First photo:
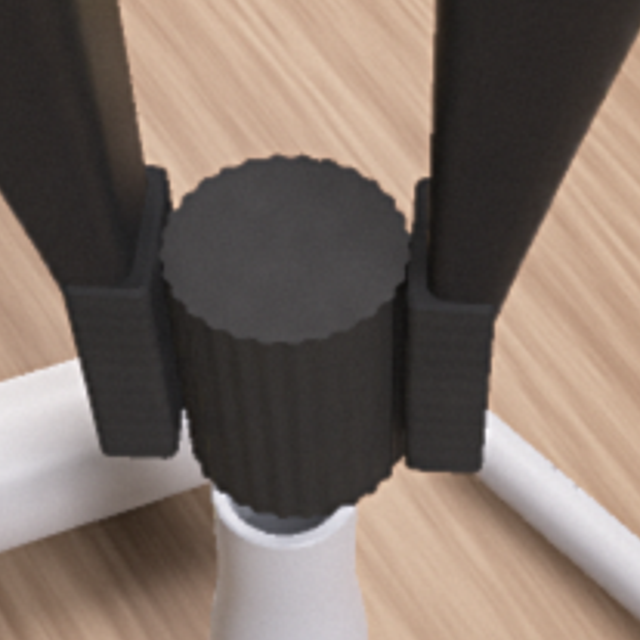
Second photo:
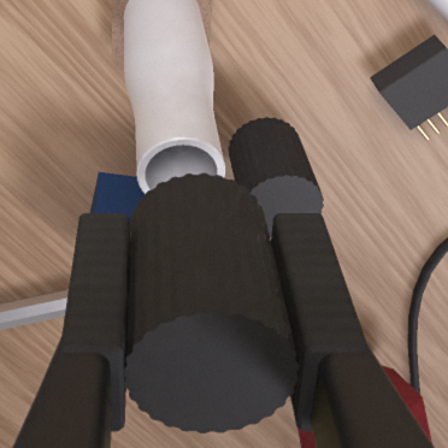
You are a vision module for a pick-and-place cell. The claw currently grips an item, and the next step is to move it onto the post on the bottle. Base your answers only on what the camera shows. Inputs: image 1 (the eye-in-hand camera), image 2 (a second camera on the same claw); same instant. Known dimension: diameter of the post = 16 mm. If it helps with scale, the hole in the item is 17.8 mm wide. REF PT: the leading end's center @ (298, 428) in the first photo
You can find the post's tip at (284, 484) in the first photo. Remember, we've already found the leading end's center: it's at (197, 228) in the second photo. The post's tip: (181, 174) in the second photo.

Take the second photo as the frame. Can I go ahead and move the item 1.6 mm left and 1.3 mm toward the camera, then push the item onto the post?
Not yet. Swing the item's back end 2° right and 2° away from the camera, pivoting on its leading end. Then make that move, and slide it straight on.
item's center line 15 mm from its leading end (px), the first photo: (291, 327)
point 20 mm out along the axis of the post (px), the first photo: (281, 367)
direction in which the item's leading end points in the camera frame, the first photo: [0.01, 0.46, 0.89]
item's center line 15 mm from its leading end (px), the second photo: (204, 305)
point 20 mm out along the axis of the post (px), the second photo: (192, 264)
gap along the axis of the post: 11.8 mm
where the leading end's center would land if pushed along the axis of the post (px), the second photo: (190, 178)
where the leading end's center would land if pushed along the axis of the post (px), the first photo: (299, 493)
